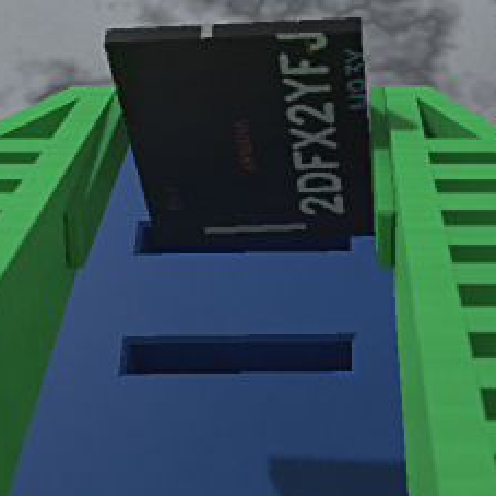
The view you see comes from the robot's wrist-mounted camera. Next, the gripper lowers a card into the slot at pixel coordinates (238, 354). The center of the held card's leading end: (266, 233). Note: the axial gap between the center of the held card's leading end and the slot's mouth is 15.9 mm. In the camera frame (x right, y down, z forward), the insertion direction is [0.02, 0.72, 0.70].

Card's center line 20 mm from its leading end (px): (246, 113)
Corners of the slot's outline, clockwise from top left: (128, 341), (351, 338), (352, 368), (124, 371)
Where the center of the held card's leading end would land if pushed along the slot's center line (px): (274, 314)
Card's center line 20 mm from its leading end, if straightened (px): (255, 113)
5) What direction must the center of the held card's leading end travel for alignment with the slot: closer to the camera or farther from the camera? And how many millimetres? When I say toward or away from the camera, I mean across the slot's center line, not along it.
4.7 mm closer
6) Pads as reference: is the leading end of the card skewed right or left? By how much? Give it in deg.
4° right
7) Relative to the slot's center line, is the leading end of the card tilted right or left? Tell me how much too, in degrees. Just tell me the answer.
2° right
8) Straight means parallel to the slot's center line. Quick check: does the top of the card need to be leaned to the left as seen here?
No.
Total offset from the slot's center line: 6.6 mm
